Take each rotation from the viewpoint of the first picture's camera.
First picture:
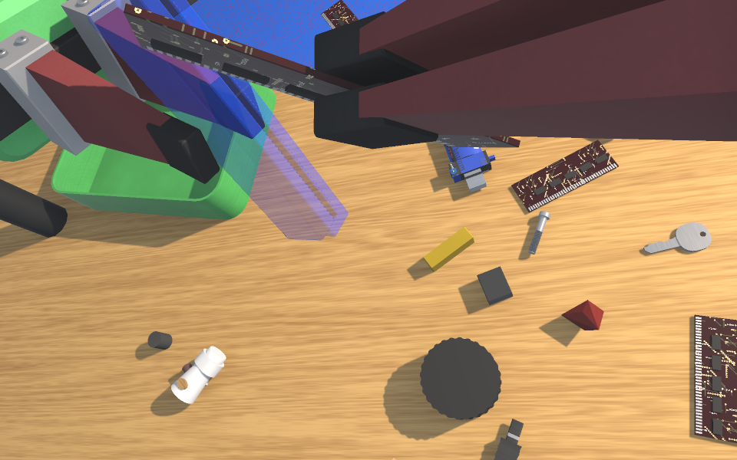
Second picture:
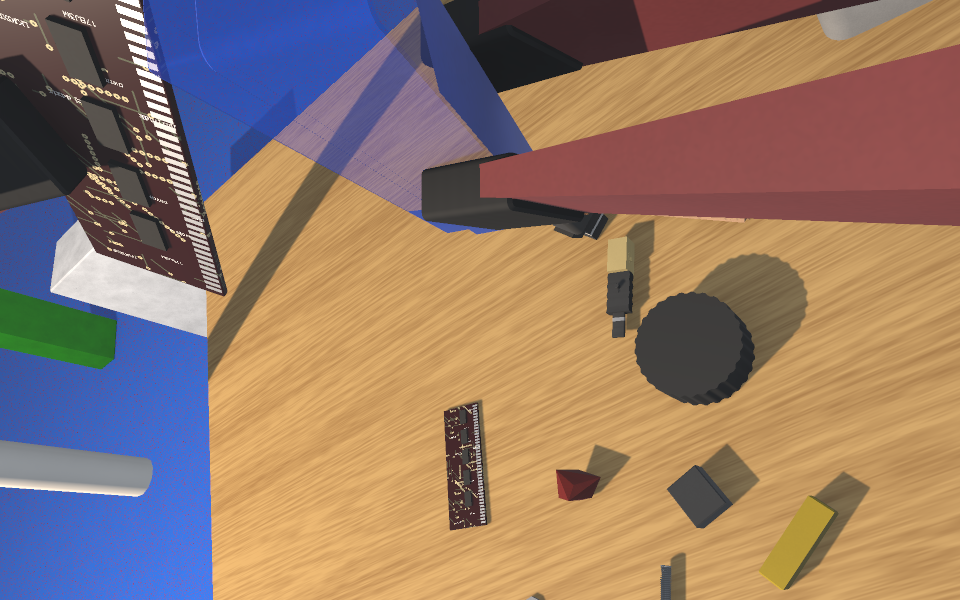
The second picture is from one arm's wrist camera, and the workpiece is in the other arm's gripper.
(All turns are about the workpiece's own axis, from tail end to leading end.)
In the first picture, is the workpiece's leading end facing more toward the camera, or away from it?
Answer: Away
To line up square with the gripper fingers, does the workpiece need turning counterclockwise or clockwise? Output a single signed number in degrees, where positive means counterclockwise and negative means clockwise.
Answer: 12
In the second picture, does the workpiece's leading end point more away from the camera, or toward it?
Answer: Toward
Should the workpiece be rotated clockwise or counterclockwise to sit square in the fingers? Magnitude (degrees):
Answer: 12° counterclockwise
